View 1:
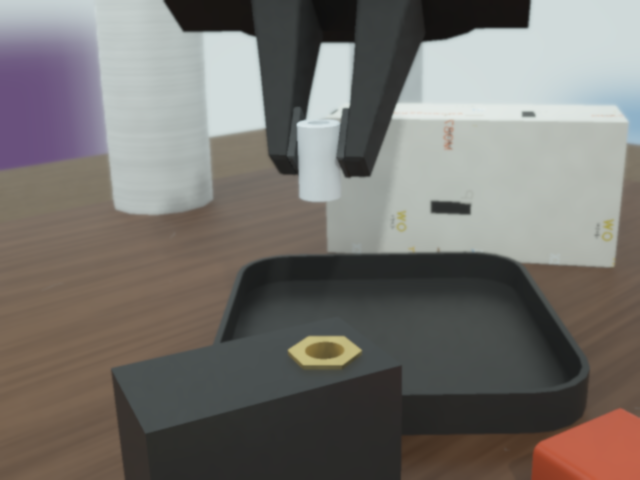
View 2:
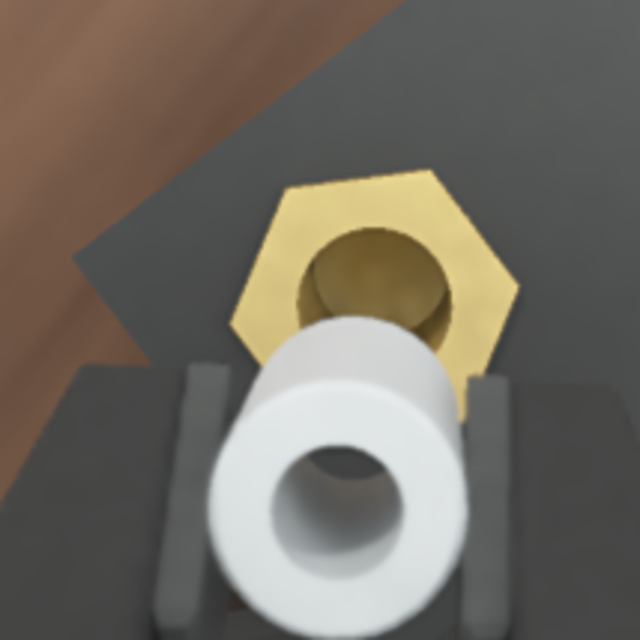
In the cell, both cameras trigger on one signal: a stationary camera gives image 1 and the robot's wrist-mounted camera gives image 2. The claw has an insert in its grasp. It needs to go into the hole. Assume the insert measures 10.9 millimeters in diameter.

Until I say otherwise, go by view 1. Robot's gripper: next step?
It's lined up and straight, so push it straight in.
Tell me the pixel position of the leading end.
[320, 196]
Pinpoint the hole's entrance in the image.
[324, 350]
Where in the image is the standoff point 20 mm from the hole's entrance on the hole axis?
[322, 283]
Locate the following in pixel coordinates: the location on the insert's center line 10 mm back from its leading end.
[319, 158]
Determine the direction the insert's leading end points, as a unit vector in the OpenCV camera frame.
[0.02, 0.95, 0.32]
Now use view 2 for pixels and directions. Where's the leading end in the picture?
[353, 424]
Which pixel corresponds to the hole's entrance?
[374, 305]
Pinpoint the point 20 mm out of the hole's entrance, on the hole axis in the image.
[366, 349]
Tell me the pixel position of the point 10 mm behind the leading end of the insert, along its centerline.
[345, 465]
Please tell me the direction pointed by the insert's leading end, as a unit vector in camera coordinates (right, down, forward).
[0.01, 0.04, 1.00]
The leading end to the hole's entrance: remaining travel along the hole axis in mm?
44.5 mm
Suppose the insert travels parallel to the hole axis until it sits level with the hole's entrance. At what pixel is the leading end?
[375, 305]
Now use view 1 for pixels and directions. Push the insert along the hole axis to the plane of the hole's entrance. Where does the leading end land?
[324, 350]
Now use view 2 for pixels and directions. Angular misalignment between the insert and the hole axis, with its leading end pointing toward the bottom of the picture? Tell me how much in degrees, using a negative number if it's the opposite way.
0.0
